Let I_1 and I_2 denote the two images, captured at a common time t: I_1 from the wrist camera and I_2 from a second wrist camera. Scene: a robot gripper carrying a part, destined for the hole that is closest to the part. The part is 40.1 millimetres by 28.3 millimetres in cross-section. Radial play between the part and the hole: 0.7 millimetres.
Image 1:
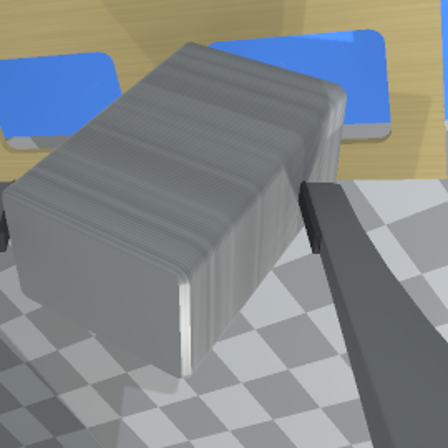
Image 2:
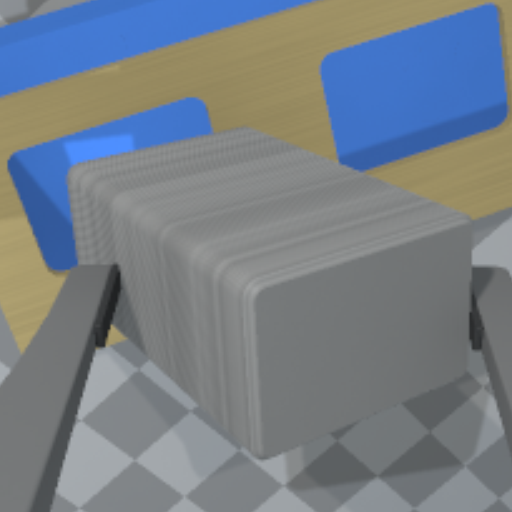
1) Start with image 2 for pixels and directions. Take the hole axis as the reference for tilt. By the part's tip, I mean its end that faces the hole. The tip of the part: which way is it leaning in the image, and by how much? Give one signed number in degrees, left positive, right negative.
18°

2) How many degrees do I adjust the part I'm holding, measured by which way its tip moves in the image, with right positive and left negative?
18°

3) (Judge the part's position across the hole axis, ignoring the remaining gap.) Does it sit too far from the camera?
Yes.

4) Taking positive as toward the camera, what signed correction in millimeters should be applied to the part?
+2.2 mm

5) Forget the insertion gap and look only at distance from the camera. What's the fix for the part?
Move it toward the camera.

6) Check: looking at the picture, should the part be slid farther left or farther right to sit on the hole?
Farther left

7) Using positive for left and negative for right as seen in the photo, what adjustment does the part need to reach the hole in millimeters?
+6.3 mm

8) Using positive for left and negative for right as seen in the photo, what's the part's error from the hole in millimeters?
-6.3 mm

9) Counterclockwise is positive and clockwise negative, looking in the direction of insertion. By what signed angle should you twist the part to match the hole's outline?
+12°
